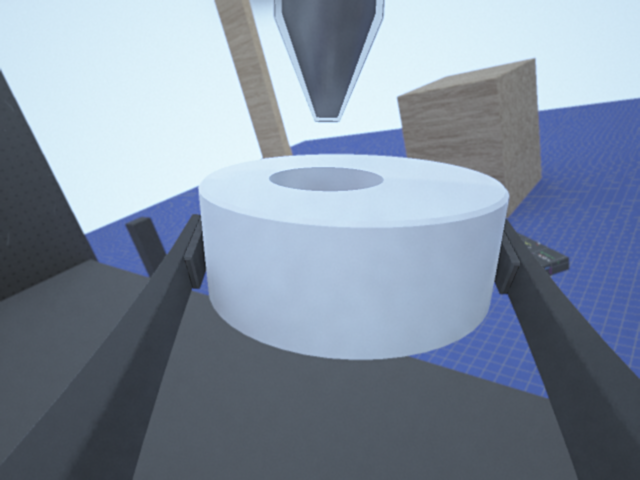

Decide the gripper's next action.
It's lined up and straight, so slide it straight in.
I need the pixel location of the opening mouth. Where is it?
[326, 177]
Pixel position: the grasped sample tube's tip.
[327, 121]
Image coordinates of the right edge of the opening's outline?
[383, 178]
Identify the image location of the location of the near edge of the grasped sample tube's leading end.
[327, 122]
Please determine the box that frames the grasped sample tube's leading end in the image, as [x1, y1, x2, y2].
[314, 120, 339, 122]
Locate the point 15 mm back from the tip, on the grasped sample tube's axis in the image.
[328, 36]
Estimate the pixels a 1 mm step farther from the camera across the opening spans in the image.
1.0
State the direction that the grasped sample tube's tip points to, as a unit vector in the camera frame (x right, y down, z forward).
[-0.01, 0.94, 0.35]
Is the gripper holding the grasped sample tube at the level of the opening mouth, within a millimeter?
No
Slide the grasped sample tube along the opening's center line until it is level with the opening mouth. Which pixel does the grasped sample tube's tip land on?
[326, 177]
